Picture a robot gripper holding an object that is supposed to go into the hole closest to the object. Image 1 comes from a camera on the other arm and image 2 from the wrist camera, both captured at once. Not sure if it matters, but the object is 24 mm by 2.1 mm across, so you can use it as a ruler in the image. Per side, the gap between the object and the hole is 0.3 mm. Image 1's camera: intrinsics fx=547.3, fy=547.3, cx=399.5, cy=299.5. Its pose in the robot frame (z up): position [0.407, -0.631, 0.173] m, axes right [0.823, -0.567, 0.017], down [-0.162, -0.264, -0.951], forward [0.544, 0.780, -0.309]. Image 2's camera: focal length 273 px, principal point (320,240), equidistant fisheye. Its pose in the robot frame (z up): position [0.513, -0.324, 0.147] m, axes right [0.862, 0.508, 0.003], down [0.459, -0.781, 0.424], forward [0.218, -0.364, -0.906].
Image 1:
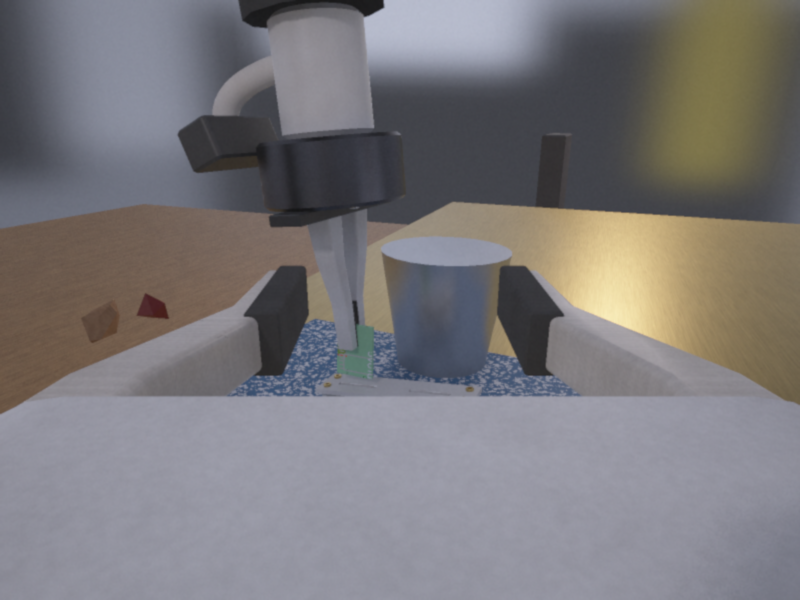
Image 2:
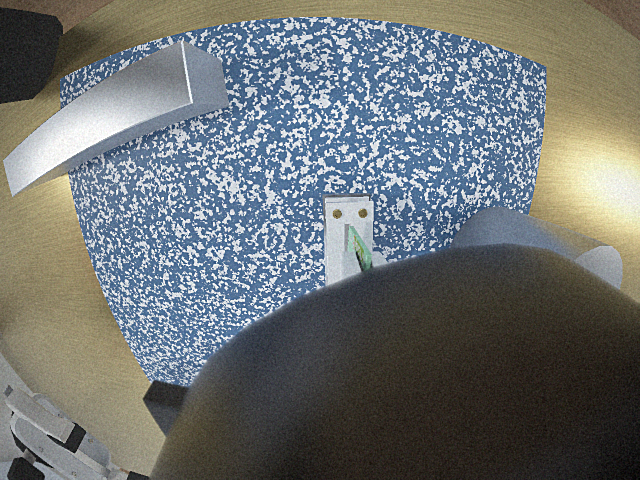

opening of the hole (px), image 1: (357,385)
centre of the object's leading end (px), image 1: (354,375)
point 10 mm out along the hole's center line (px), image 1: (355,369)
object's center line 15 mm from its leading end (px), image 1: (355,351)
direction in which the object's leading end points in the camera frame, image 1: [-0.03, 0.98, 0.20]
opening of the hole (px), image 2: (347,247)
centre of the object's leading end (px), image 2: (349,248)
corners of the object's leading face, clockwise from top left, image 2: (348,225), (353,225), (349,269), (345,269)
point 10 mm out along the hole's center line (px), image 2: (349,254)
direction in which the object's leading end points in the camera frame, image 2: [-0.11, -0.39, 0.91]
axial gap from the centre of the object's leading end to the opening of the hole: 5.8 mm
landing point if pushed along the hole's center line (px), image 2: (348,244)
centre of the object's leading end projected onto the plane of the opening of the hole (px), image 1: (355,384)

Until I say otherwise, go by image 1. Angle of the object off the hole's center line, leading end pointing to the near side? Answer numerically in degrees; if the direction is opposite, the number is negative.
3.3

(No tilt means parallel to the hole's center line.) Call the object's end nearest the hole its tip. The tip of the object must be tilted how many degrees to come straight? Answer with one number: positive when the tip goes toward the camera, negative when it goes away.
-3.3°

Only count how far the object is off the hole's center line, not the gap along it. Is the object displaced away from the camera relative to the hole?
Yes

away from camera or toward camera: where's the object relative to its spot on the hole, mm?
away from camera, 1.1 mm

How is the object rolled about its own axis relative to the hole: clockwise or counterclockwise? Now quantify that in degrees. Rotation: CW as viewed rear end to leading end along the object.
clockwise, 3.1°

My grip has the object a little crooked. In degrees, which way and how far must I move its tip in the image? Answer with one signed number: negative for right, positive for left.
-7.1°

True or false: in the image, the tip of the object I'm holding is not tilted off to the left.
False

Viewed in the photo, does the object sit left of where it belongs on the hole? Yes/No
Yes

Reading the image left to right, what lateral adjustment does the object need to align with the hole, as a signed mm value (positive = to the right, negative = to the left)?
+0.9 mm

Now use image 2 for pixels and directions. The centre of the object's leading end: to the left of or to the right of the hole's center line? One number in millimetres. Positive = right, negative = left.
0.8
